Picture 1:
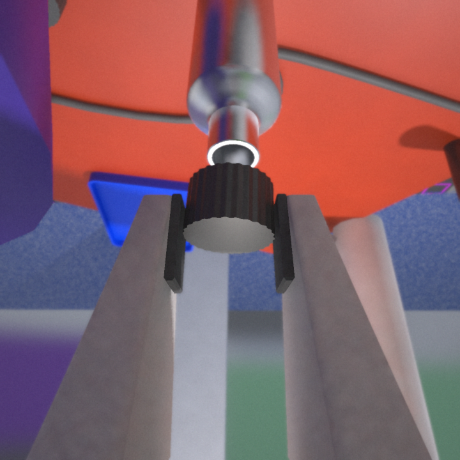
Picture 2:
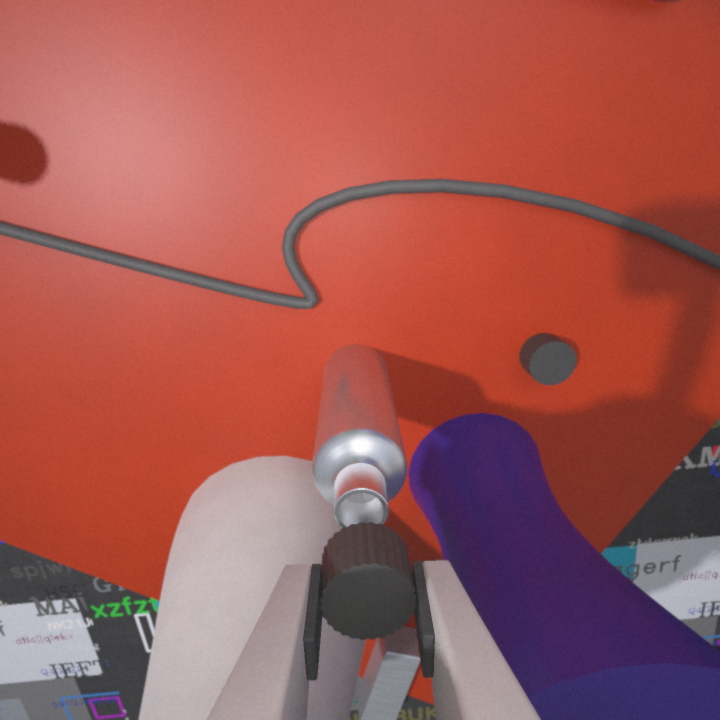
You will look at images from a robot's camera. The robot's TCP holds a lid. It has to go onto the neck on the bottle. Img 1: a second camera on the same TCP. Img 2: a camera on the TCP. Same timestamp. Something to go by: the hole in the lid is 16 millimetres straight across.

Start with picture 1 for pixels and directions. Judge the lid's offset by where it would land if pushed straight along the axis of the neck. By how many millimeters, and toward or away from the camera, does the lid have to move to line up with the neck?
4 mm away from the camera.
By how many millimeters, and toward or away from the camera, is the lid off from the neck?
4 mm toward the camera.
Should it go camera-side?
No.
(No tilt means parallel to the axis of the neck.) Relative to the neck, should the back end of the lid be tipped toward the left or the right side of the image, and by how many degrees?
Toward the right side, 2 degrees
